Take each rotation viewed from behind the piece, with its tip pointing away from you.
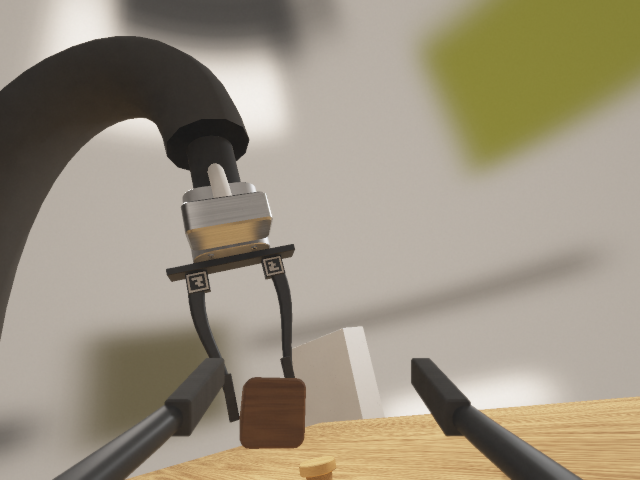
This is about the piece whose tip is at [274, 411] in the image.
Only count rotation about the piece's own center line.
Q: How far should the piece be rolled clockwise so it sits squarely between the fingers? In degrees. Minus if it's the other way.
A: 18

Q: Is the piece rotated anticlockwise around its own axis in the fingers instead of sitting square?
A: yes
